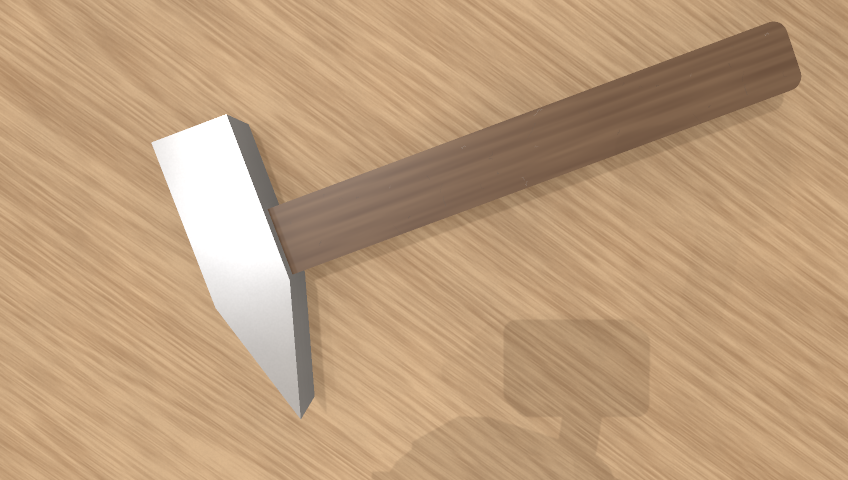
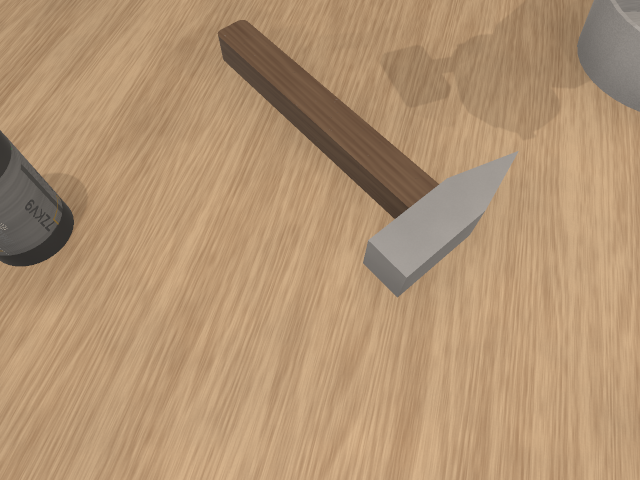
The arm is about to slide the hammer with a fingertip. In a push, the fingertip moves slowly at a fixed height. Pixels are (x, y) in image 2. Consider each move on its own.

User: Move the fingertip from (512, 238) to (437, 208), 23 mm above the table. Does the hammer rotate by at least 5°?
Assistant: No.

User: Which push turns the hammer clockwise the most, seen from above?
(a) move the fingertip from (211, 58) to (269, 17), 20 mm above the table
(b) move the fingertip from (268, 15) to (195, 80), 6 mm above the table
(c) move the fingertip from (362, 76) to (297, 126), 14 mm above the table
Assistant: (a)

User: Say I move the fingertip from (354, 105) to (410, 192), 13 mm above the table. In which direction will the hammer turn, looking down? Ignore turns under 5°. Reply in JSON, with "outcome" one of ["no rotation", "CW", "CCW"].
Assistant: {"outcome": "CCW"}

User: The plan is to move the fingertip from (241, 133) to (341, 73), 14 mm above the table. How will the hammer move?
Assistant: It slides, and turns clockwise by about 25° (seen from above).

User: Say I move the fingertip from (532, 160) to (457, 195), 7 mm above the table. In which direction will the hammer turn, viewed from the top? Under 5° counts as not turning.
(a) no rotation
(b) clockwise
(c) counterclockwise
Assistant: a

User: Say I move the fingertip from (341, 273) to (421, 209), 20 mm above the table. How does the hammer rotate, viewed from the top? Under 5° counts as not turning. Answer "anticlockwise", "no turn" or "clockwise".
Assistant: no turn

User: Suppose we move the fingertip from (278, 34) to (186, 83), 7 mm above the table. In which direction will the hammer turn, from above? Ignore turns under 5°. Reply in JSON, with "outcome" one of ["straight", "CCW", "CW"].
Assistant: {"outcome": "CCW"}

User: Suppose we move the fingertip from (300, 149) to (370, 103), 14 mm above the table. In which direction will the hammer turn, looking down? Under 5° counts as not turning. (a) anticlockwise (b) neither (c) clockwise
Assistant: c

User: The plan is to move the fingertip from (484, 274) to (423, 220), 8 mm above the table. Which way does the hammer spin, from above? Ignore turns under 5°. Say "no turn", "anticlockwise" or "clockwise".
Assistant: no turn
